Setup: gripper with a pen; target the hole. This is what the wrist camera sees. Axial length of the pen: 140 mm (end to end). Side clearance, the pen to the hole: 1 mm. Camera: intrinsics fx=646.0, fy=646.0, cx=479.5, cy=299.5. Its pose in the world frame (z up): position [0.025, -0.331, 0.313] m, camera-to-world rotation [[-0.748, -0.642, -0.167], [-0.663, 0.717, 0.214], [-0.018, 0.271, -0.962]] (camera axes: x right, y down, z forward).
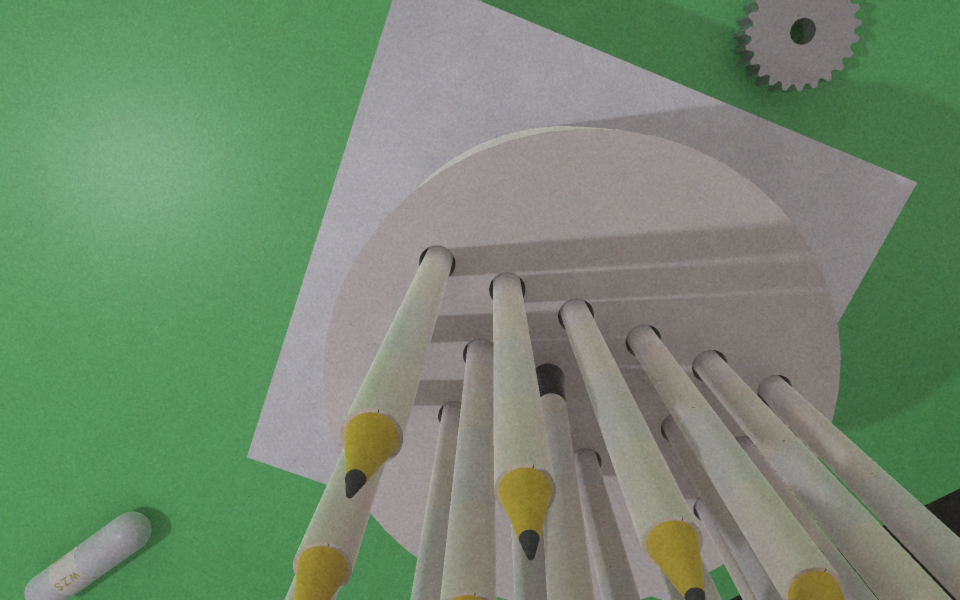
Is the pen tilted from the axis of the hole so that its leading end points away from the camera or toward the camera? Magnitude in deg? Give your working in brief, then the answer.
If it were straight, the pen would be seen about 23° from end-on
It's seen about 27° from end-on
Its back end leans 27 - 23 = 4° away from the camera, so its leading end points toward the camera
Answer: toward, 4 degrees
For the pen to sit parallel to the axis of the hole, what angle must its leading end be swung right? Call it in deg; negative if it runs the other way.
-3
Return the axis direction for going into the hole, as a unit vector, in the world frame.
[0.00, 0.00, -1.00]
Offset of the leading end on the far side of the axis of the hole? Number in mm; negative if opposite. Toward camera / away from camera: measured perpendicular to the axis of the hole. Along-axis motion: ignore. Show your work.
Leading end at [548, 380], hole at [547, 379]
Gap along the axis ≈ 3.3 mm
Pushed straight in, it lands at [547, 376]
Its miss has a component of 3.5 px toward the camera
Scale that way ≈ 3.39 px/mm
Offset = 3.5 / 3.39 = 1.0 mm
Answer: -1.0
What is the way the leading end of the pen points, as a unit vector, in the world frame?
[0.03, -0.08, -1.00]
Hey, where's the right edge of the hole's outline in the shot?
[564, 376]
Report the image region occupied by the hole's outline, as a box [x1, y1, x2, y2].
[530, 363, 565, 395]
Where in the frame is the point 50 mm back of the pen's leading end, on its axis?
[560, 498]
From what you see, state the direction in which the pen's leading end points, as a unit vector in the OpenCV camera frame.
[0.05, -0.34, 0.94]
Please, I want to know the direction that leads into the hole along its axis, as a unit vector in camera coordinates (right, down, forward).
[0.02, -0.27, 0.96]
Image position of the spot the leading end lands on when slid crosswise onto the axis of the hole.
[548, 384]
